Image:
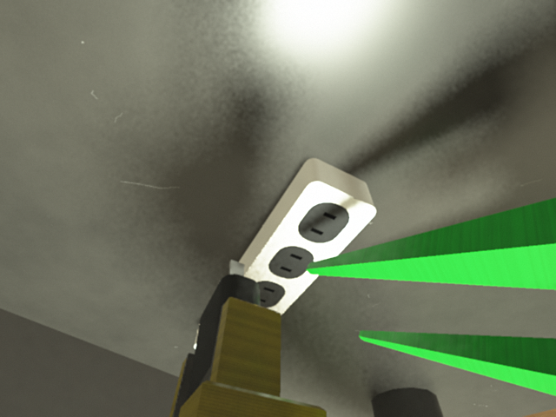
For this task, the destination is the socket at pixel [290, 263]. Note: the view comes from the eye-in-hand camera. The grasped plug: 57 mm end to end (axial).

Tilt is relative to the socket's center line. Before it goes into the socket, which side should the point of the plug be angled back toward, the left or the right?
It should be angled back toward the right.

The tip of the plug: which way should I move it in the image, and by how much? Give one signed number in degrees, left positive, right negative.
-5°

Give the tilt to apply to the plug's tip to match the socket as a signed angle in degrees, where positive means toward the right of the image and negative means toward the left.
+5°

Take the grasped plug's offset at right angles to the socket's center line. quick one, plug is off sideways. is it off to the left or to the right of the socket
to the left

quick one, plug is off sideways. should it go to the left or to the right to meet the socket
to the right

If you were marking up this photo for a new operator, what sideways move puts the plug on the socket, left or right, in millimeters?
Right, 30 mm

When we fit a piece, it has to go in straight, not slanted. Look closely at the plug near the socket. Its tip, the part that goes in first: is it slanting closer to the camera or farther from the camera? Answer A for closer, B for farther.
B

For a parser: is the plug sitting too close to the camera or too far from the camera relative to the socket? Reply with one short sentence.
It is too close to the camera.

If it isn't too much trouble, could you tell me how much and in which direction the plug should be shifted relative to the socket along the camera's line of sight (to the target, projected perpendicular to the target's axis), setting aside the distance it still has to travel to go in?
33 mm away from the camera
